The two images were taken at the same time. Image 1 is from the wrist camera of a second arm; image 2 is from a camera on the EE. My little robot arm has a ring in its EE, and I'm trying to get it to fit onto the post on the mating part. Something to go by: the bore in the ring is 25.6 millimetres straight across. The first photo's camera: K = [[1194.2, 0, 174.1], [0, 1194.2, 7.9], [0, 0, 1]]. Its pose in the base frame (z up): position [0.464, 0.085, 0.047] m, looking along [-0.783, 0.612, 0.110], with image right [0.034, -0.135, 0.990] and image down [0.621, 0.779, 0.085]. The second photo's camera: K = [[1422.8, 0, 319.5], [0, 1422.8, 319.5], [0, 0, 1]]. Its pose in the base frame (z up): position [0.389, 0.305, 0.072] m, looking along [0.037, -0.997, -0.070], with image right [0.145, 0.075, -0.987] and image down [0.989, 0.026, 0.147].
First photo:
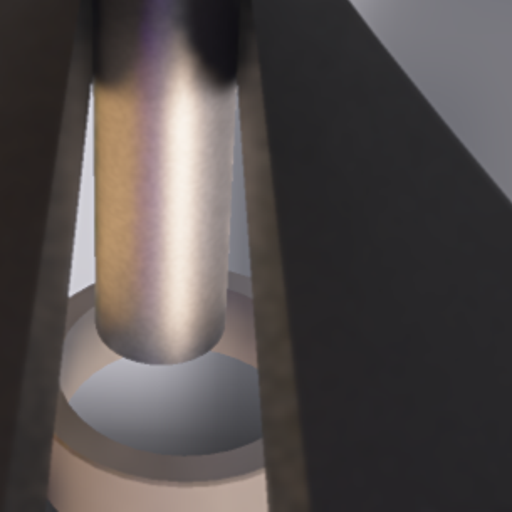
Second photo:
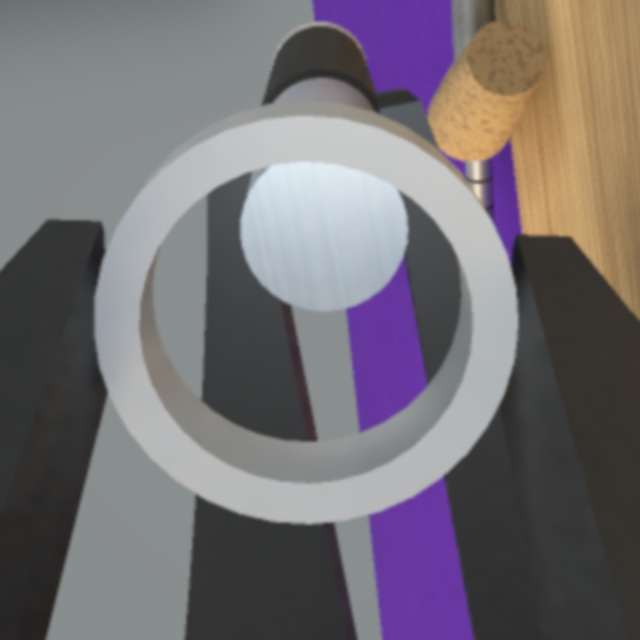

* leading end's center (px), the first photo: [183, 361]
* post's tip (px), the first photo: [160, 320]
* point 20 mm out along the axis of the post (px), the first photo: [157, 462]
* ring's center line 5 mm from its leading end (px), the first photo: [182, 398]
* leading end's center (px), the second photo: [307, 297]
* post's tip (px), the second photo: [324, 230]
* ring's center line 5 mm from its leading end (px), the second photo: [306, 313]
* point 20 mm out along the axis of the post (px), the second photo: [325, 292]
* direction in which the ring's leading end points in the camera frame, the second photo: [0.00, -0.27, 0.96]
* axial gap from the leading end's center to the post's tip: 1 mm
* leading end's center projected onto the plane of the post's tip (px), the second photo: [307, 293]
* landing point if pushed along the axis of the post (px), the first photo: [183, 353]
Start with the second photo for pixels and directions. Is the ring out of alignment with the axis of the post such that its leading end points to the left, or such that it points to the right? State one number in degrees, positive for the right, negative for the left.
0
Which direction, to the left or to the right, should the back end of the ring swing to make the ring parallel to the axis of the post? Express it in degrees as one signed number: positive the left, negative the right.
0
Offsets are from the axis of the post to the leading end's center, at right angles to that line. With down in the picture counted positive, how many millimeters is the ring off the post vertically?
5 mm
